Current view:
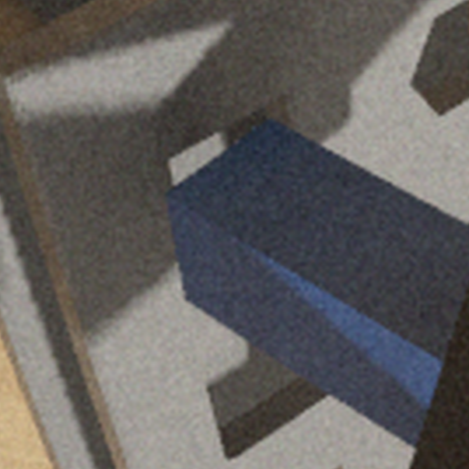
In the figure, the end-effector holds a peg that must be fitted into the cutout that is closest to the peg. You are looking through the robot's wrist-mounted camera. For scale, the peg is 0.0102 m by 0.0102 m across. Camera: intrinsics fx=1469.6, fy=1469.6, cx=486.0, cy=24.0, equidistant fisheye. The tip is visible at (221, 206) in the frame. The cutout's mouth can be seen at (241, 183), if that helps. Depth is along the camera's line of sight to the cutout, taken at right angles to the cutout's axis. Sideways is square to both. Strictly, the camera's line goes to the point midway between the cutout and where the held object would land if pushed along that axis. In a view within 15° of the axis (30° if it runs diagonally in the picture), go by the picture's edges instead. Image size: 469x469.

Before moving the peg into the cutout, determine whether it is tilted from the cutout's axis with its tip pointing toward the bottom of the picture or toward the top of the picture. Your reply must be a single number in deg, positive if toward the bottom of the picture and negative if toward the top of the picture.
9
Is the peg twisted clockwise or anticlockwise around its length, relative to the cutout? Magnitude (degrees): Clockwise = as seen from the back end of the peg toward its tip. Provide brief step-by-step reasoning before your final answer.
Across its tip, its midline runs from (175, 240) to (265, 173)
Matched to the cutout, that would run from (175, 242) to (265, 171)
So it's rolled about 3° clockwise
Answer: Clockwise, 3°
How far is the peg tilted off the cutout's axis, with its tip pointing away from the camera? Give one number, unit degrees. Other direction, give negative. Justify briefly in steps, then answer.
Tip at (221, 206)
10 mm back along its center line: (326, 269)
If it were straight, that would be at (307, 282)
The difference has a component of 7.6 px further from the camera
At about 8.84 px/mm, that's 7.6 / 8.84 = 0.9 mm
Its back end leans asin(0.9 / 10) = 5° that way, so its tip points nearer to the camera
Answer: -5
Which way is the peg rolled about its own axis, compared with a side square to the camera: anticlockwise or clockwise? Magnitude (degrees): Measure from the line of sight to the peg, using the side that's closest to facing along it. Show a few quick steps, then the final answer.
Across its tip, its midline runs from (175, 240) to (265, 173)
Square to the camera, that would run from (188, 260) to (254, 151)
So it's rolled about 35° clockwise
Answer: Clockwise, 35°
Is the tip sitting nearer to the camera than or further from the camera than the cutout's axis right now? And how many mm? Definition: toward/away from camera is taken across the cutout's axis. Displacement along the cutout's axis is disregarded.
Nearer, 4.6 mm
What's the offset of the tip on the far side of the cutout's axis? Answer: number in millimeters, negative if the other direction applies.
-4.6
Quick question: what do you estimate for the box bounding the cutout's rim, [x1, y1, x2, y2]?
[172, 98, 304, 265]
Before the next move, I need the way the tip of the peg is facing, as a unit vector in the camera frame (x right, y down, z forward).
[-0.80, -0.36, 0.49]
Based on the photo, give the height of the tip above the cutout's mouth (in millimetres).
4.0 mm
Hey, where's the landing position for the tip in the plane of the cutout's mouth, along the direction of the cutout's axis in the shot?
(190, 178)
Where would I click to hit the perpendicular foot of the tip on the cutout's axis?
(272, 210)
